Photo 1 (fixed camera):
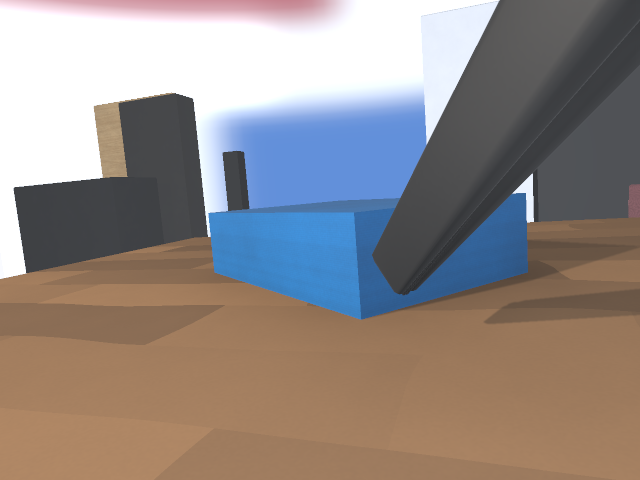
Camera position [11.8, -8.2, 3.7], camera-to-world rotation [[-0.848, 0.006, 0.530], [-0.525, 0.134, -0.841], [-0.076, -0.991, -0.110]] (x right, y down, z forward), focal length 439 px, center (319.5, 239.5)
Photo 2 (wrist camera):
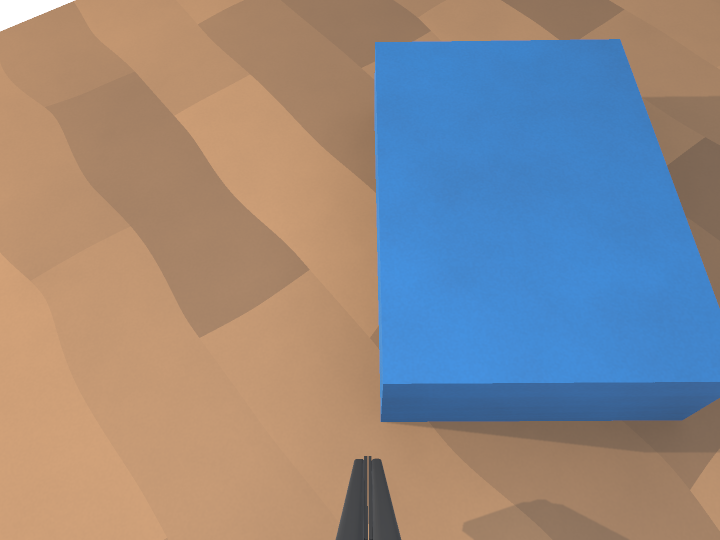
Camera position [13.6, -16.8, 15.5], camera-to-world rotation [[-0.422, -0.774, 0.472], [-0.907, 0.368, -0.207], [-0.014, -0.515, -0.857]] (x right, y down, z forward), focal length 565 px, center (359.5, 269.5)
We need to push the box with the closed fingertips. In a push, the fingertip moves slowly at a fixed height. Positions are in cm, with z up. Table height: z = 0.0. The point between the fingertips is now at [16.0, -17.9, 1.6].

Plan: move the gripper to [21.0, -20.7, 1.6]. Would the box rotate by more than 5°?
Yes
